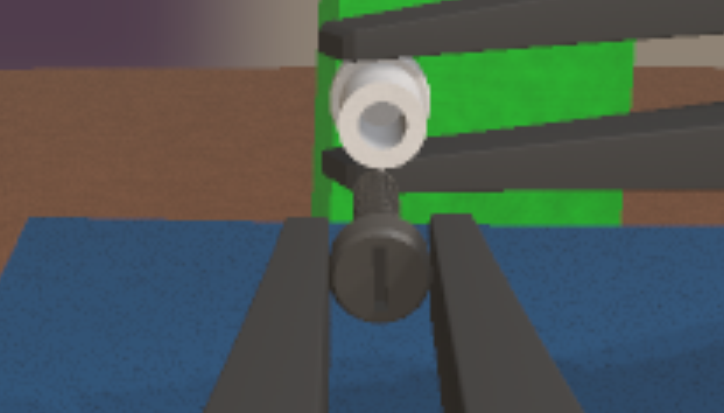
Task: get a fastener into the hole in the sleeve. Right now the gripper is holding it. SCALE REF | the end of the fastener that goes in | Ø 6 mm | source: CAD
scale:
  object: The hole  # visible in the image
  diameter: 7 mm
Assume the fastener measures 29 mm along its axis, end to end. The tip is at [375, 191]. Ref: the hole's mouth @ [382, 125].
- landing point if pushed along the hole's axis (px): [373, 155]
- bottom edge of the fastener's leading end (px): [375, 212]
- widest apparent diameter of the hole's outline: 49 px
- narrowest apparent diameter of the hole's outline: 48 px
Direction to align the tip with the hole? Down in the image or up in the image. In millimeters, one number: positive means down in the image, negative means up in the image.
-4.3
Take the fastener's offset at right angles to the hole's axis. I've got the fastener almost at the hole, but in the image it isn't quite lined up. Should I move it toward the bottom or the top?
top
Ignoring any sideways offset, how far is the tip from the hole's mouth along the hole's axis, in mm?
Hard to tell when looking along the axis: roughly 5 to 26 mm. A side view would settle it.
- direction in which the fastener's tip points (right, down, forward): [0.01, -0.29, 0.96]
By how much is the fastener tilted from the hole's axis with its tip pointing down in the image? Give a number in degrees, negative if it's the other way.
-5
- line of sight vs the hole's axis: 12°
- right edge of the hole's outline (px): [406, 125]
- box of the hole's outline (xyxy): [358, 101, 406, 149]
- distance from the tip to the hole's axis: 4.5 mm
